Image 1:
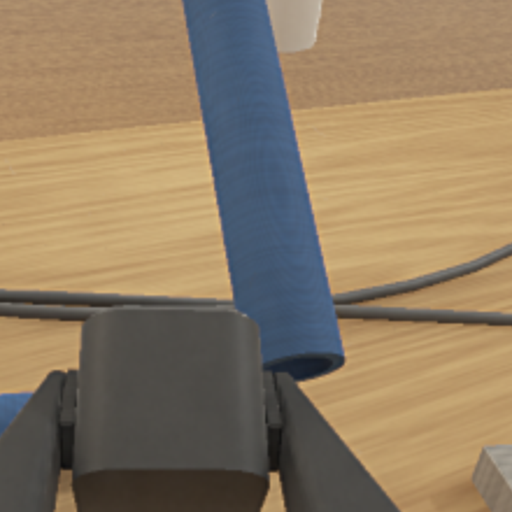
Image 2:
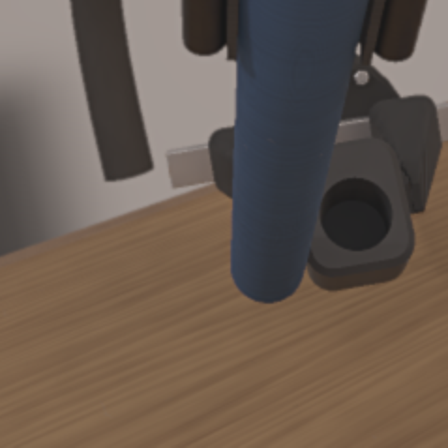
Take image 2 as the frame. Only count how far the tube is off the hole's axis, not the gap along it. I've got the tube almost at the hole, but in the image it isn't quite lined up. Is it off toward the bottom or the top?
bottom

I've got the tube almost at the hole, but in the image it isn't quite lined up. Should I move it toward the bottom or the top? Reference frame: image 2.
top

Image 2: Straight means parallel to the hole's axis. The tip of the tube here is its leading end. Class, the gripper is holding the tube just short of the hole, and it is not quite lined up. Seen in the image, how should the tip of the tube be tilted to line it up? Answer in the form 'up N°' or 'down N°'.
up 9.8°

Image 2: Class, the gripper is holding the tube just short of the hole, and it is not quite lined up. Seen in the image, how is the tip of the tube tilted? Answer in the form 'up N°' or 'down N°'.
down 9.8°

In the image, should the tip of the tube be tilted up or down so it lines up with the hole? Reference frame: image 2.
up

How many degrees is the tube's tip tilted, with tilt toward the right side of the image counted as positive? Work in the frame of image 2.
-5.9°

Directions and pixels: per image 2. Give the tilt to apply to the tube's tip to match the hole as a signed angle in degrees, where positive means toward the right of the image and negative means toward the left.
+5.9°

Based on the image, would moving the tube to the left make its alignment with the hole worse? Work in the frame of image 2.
Yes

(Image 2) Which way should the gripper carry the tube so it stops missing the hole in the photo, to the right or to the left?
It should carry it to the right.

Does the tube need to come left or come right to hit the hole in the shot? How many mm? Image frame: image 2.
Right, 22.5 mm
